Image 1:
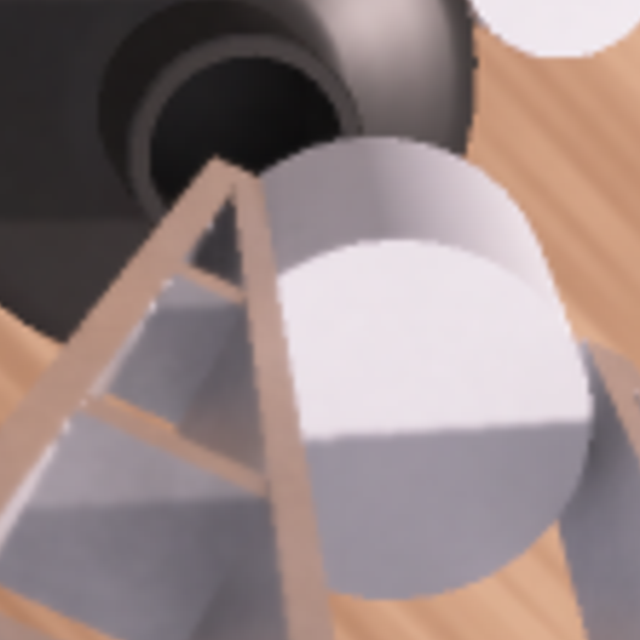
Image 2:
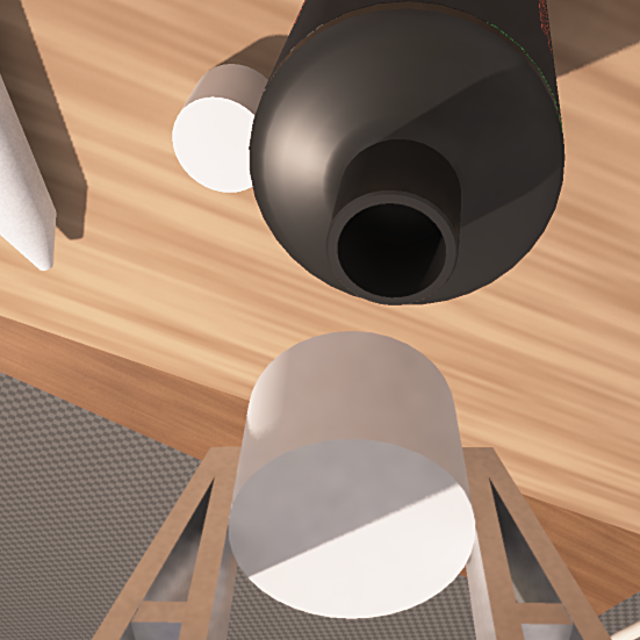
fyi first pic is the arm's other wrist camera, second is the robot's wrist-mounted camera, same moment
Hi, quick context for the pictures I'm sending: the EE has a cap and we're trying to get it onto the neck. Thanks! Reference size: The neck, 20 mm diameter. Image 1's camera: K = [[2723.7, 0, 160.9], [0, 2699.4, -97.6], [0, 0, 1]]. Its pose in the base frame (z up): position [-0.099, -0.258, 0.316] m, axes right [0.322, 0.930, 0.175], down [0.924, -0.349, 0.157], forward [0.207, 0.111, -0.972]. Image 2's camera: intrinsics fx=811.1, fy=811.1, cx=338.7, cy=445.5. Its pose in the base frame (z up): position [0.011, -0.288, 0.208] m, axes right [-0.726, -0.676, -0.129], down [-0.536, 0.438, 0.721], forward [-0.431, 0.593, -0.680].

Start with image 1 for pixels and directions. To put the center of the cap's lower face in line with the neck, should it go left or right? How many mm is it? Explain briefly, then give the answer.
Leading end at [371, 301], neck at [246, 152]
Gap along the axis ≈ 36.9 mm
Pushed straight on, it lands at [259, 168]
Its miss has a component of 12.7 px right
Scale that way ≈ 11.9 px/mm
Offset = 12.7 / 11.9 = 1.1 mm
Answer: Left, 1.1 mm

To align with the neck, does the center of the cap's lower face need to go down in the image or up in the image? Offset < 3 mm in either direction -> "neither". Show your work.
Leading end at [371, 301], neck at [246, 152]
Gap along the axis ≈ 36.9 mm
Pushed straight on, it lands at [259, 168]
Its miss has a component of 16.9 px down in the image
Scale that way ≈ 11.7 px/mm
Offset = 16.9 / 11.7 = 1.4 mm
Answer: neither

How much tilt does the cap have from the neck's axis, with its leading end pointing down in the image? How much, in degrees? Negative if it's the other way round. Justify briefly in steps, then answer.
Leading end at [371, 301]
10 mm back along its center line: [382, 359]
If it were straight, that would be at [409, 347]
The difference has a component of 12.2 px down in the image
At about 14.49 px/mm, that's 12.2 / 14.49 = 0.8 mm
Its tail end leans asin(0.8 / 10) = 5° that way, so its leading end points up in the image
Answer: -5
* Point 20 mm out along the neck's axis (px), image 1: [301, 217]
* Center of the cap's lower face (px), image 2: [351, 420]
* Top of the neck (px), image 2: [391, 252]
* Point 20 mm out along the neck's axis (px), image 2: [378, 336]
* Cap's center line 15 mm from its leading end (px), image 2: [351, 504]
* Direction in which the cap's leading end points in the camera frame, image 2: [0.01, -0.61, 0.79]
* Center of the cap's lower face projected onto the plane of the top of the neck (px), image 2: [380, 247]
